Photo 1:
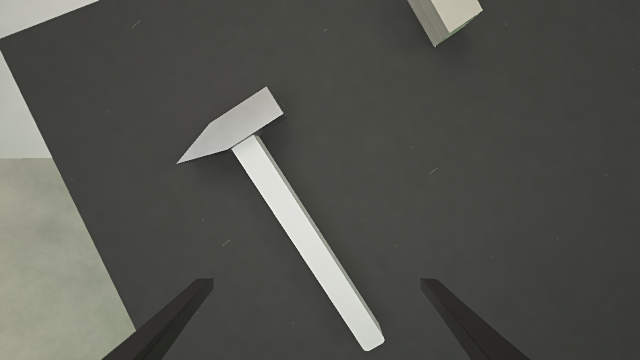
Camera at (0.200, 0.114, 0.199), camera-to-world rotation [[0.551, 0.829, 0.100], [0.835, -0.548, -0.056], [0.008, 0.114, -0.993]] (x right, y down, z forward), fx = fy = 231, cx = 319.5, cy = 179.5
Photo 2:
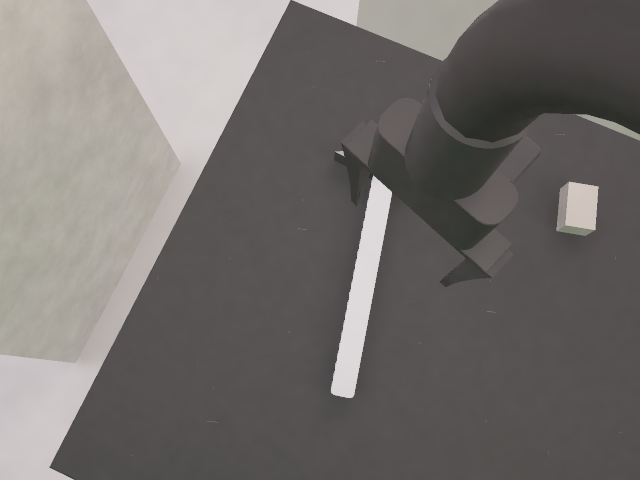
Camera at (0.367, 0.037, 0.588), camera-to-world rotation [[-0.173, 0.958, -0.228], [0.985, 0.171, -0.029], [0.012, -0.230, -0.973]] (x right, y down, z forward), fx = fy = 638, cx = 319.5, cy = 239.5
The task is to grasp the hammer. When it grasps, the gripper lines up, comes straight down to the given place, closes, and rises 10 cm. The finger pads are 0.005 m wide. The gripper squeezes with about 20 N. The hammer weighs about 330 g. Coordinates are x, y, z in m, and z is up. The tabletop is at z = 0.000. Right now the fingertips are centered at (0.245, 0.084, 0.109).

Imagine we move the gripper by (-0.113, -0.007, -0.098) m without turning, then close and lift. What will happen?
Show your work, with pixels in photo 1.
Open fingertips: (177, 105) and (286, 106)
Their height above the table: 0.011 m
Way in: clear.
The fingers overlap it by 0.012 m from their tips.
They meet a corner or a slope.
That's too steep for friction to hold.
Answer: It slips out as the fingers close.

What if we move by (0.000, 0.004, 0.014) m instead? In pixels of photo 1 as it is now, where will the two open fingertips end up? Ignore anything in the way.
(205, 298) and (447, 298)

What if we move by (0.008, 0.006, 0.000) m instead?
(237, 289) and (442, 289)

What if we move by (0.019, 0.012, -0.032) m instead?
(276, 266) and (429, 266)

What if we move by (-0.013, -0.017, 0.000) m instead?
(162, 280) and (370, 280)

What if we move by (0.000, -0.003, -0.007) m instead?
(215, 277) and (408, 278)

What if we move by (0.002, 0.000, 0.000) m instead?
(216, 285) and (422, 285)
